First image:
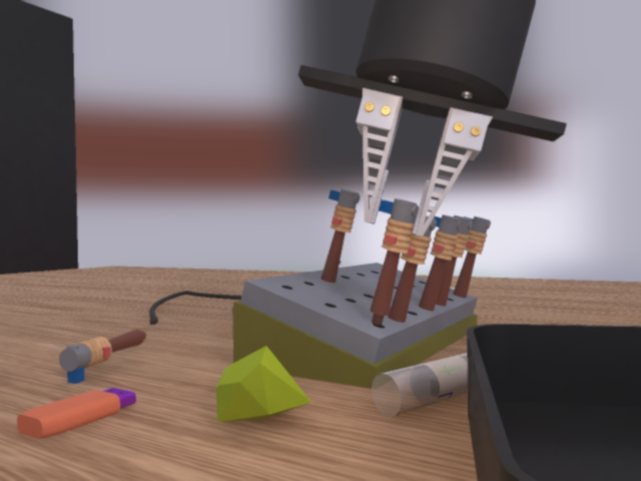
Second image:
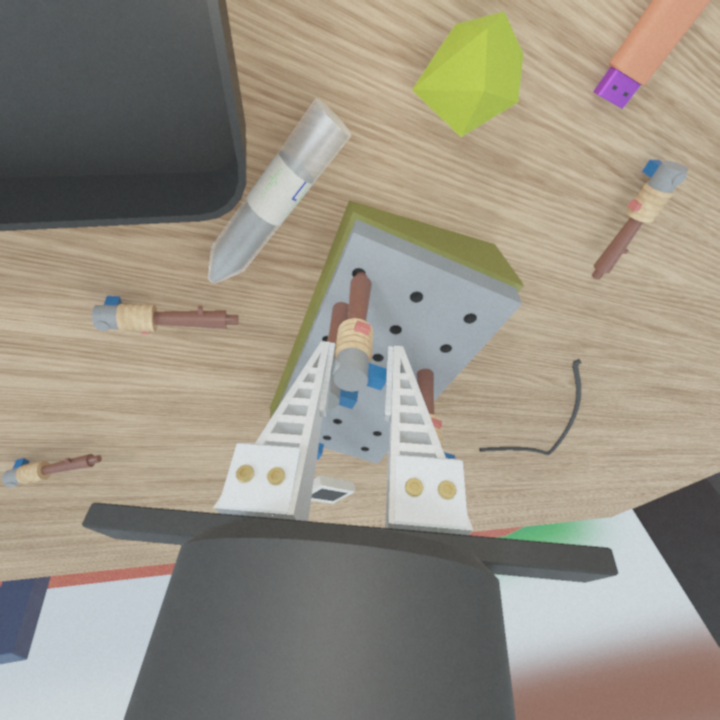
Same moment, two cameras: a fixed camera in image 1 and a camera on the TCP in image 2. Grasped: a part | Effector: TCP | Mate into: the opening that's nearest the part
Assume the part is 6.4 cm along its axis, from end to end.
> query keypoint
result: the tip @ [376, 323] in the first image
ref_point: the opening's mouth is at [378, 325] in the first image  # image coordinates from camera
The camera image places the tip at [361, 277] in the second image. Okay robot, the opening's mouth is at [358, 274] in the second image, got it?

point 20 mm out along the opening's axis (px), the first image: [388, 288]
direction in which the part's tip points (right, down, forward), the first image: [-0.21, 0.96, 0.16]
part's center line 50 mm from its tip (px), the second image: [353, 352]
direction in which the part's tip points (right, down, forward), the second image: [0.06, -0.70, 0.71]
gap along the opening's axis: 0.5 mm
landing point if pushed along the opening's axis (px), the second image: [361, 276]
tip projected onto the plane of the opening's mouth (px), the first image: [376, 324]
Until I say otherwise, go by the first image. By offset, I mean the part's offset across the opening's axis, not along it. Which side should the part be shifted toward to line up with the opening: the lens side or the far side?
the lens side
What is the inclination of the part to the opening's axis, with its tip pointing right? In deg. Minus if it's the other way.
1.3
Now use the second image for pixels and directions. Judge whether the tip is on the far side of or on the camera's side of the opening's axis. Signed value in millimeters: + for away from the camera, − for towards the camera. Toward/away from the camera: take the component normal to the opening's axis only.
1.2
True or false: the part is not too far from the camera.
False
